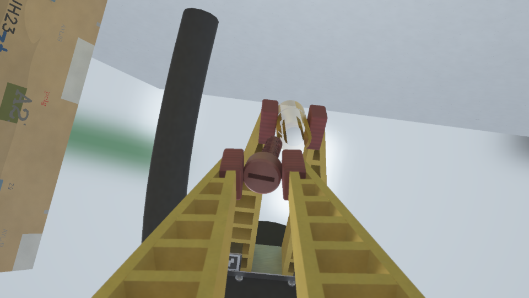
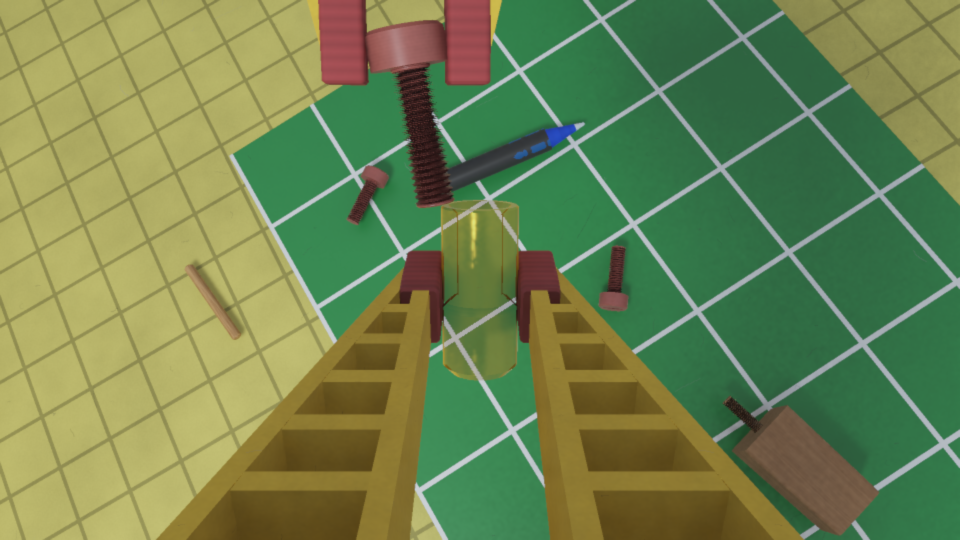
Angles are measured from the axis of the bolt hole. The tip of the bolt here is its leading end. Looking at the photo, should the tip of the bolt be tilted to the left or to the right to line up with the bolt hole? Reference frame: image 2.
To the left.
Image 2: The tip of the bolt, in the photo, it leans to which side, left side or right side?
right
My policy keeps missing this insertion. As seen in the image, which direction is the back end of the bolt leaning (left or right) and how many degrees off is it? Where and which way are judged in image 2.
Left, 9.7 degrees
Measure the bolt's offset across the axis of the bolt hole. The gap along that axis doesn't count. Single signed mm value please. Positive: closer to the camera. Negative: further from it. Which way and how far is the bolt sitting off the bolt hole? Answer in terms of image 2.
3.3
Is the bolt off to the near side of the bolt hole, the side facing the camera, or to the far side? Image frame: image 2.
near
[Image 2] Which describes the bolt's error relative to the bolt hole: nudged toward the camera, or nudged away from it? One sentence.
It's nudged toward the camera.
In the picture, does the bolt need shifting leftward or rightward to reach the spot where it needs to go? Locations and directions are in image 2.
It needs shifting rightward.
